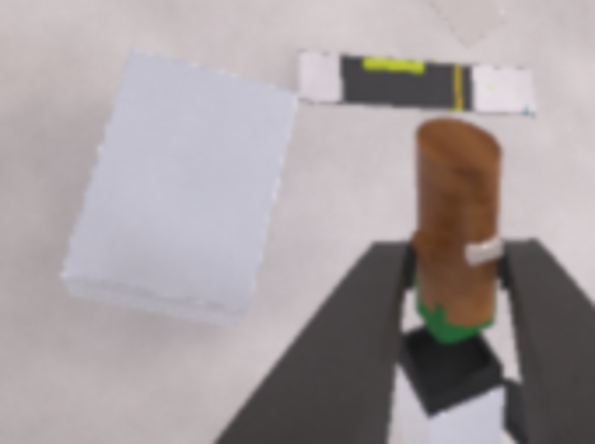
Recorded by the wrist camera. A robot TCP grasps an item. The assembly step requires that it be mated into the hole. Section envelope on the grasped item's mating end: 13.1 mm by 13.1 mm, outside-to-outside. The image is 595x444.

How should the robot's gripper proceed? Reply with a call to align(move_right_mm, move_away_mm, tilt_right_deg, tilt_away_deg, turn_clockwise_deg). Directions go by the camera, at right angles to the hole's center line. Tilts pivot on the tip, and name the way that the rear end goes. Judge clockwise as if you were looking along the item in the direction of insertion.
align(-1.7, -1.1, -2, -11, 3)

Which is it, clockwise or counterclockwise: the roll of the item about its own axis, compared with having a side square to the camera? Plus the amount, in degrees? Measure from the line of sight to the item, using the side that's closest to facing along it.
counterclockwise, 29.6°

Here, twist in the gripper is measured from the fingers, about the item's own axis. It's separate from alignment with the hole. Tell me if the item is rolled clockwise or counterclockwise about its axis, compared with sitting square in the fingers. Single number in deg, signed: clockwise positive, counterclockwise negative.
-28.5
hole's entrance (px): (447, 351)
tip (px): (454, 317)
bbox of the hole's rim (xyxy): [400, 313, 495, 392]
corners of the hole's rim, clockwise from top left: (400, 338), (463, 313), (495, 364), (429, 392)
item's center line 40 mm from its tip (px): (458, 144)
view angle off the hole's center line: 36.6°
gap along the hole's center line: 9.6 mm
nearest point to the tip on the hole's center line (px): (446, 322)
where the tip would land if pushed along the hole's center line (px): (455, 346)
